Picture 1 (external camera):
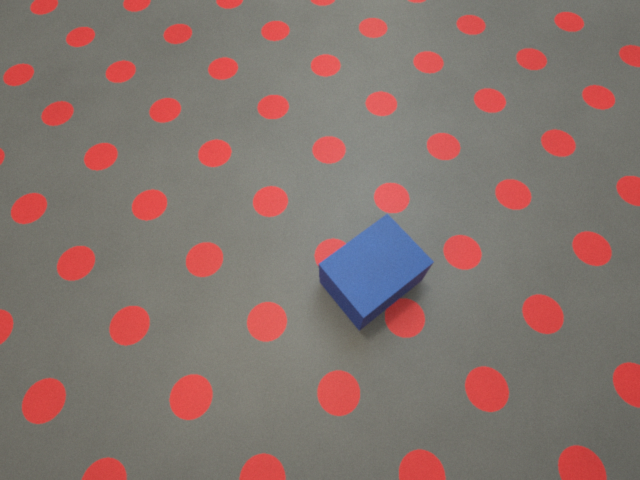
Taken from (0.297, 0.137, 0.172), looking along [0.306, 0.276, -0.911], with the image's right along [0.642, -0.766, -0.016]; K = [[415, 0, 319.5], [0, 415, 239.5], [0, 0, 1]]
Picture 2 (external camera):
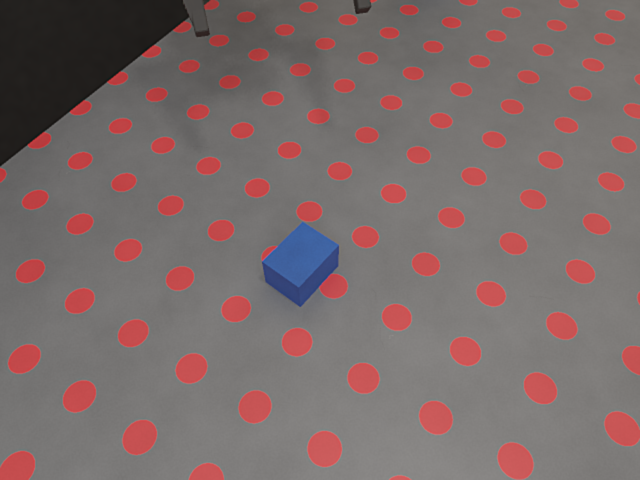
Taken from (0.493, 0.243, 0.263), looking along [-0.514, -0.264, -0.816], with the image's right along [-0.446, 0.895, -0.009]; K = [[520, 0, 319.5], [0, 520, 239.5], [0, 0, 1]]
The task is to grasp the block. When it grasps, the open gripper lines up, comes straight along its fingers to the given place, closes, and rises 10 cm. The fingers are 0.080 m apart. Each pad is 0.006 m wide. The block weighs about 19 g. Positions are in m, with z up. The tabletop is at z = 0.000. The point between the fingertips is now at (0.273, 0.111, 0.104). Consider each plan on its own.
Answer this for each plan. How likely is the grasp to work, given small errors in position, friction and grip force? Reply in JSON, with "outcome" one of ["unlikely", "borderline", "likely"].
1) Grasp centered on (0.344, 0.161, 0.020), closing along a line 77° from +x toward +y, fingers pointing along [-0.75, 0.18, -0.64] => {"outcome": "likely"}
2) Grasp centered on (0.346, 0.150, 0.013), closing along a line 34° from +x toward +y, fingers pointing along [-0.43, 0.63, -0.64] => {"outcome": "borderline"}
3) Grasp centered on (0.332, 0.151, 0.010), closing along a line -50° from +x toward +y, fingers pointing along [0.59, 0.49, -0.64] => {"outcome": "unlikely"}
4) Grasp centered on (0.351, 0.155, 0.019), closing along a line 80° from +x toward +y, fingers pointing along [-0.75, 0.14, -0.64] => {"outcome": "likely"}
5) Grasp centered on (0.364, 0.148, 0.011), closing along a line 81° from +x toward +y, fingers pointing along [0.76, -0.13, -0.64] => {"outcome": "likely"}
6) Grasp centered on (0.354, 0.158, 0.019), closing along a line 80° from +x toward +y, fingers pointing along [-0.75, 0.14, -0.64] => {"outcome": "likely"}
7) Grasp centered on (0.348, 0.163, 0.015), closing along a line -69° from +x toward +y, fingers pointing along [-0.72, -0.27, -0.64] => {"outcome": "likely"}
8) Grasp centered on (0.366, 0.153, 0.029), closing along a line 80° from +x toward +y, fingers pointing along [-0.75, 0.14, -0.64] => {"outcome": "unlikely"}
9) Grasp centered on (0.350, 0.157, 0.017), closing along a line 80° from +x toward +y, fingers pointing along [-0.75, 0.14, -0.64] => {"outcome": "likely"}
